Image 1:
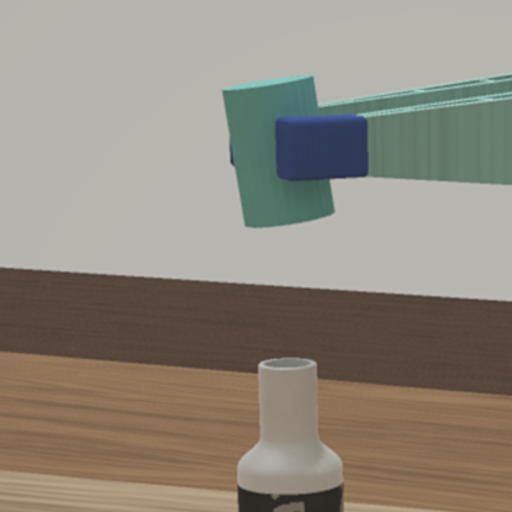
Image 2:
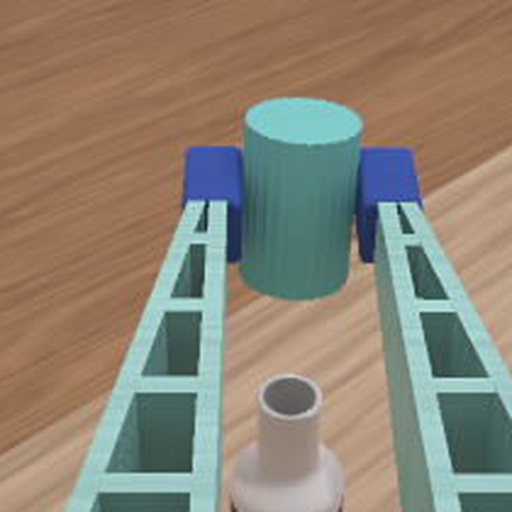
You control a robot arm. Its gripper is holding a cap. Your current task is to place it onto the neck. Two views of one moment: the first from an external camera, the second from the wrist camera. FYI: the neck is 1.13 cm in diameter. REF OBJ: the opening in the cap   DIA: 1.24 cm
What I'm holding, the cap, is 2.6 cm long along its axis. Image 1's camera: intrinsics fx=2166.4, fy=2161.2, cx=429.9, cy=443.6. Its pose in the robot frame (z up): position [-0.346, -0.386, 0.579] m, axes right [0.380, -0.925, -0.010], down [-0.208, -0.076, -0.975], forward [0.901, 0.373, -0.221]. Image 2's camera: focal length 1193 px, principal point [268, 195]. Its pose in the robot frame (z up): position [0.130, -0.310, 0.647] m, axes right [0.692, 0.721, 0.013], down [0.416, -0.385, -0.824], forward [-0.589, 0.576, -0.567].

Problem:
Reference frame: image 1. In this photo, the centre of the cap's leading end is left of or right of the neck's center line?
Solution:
Right
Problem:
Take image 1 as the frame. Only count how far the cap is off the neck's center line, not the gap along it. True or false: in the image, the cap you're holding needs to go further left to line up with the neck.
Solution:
True
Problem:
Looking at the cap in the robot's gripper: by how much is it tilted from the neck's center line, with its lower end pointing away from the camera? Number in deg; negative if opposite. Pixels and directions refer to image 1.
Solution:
0
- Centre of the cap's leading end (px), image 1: [289, 218]
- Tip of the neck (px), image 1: [287, 363]
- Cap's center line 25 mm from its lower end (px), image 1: [268, 88]
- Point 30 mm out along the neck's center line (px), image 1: [283, 209]
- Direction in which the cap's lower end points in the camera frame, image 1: [0.15, 0.96, 0.24]
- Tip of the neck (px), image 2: [289, 396]
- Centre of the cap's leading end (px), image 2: [292, 272]
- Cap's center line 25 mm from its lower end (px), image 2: [303, 127]
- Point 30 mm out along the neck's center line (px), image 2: [294, 258]
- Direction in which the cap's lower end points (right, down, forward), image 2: [-0.05, 0.89, 0.45]
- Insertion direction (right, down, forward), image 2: [-0.01, 0.82, 0.57]
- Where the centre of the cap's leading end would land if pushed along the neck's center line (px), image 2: [288, 400]
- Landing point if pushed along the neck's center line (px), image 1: [293, 363]
